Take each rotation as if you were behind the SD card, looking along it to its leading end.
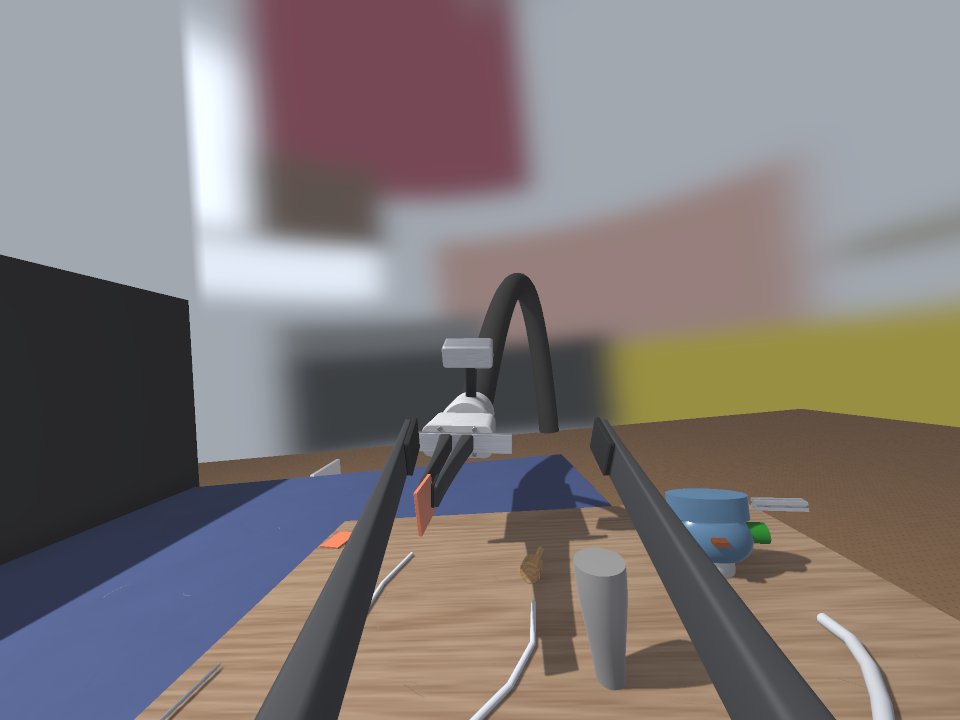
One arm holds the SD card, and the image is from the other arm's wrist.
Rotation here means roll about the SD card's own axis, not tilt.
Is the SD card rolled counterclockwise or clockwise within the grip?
clockwise
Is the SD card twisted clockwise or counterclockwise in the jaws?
clockwise
